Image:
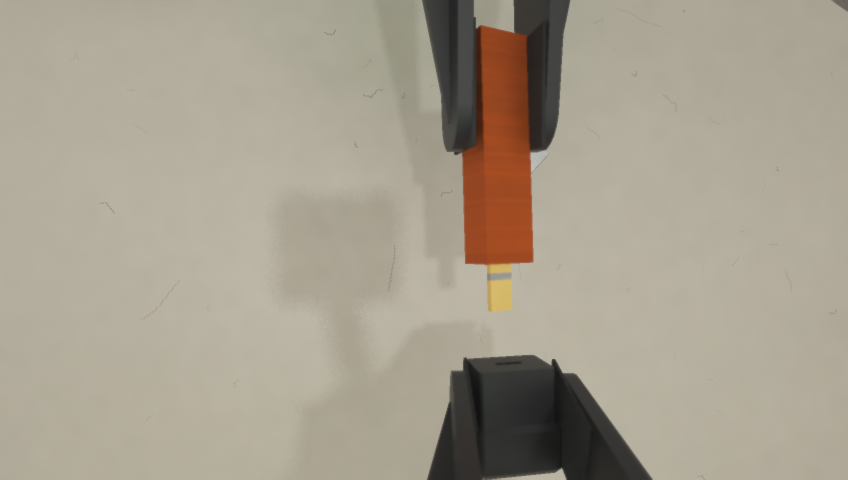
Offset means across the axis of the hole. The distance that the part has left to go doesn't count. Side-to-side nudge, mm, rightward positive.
2.1 mm
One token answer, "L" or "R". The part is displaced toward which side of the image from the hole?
L
